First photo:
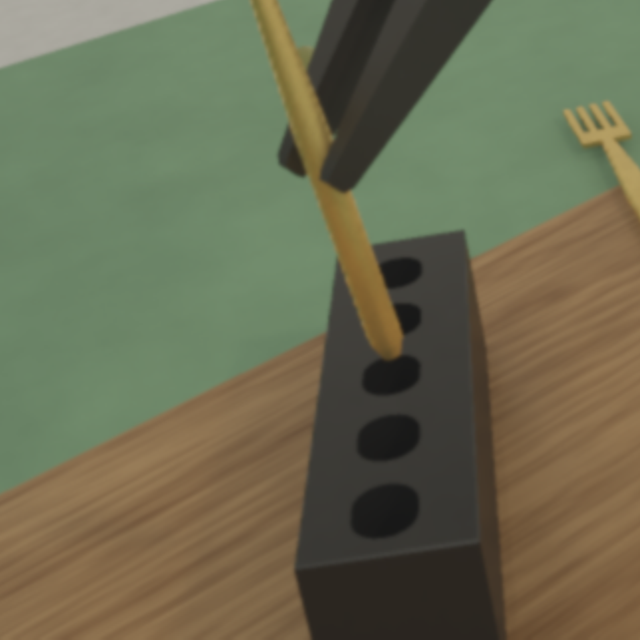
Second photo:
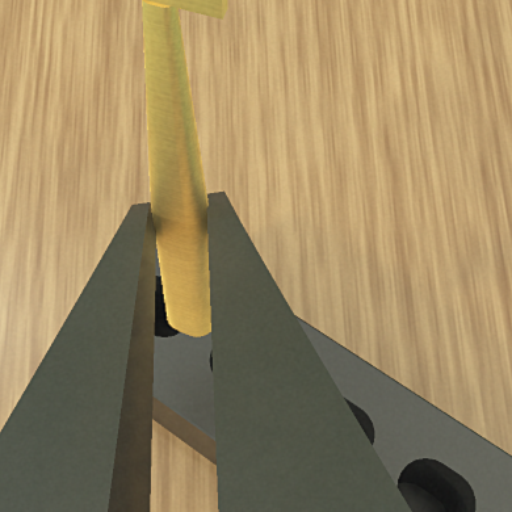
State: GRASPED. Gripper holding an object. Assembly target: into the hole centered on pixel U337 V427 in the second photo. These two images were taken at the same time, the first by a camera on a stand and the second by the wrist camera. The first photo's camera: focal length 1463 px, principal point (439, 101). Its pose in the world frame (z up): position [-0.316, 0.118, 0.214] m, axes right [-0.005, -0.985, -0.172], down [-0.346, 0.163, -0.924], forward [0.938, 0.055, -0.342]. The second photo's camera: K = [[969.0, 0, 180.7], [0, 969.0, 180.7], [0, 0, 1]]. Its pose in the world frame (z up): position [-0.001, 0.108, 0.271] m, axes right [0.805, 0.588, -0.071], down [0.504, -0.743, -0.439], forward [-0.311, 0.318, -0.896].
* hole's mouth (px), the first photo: (391, 374)
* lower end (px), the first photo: (390, 351)
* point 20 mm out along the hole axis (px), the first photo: (375, 300)
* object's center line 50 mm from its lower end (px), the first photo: (314, 140)
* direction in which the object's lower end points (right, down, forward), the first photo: [0.28, 0.88, 0.39]
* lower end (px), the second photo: (191, 327)
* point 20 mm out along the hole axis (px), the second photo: (343, 408)
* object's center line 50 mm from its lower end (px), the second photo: (179, 208)
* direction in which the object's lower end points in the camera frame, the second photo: [0.05, 0.55, 0.83]
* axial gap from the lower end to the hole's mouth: 26.6 mm
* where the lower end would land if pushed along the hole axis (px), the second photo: (198, 360)
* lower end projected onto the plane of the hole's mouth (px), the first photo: (412, 459)
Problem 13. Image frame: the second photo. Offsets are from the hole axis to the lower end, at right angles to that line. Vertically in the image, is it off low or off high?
High
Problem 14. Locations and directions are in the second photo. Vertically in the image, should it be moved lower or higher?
Lower
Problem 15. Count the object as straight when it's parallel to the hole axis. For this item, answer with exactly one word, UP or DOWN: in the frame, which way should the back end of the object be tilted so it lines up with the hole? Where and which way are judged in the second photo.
DOWN
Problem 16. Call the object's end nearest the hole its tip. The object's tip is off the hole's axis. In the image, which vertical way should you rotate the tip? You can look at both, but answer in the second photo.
Up
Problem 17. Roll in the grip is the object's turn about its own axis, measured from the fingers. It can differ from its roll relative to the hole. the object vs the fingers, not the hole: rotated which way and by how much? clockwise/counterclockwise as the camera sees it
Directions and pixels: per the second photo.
clockwise, 26°
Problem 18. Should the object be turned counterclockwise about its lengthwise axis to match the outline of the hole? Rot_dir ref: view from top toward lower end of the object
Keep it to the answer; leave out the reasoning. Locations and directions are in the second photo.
no
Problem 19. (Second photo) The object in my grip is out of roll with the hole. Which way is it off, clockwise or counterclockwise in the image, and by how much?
Counterclockwise, by 15°.
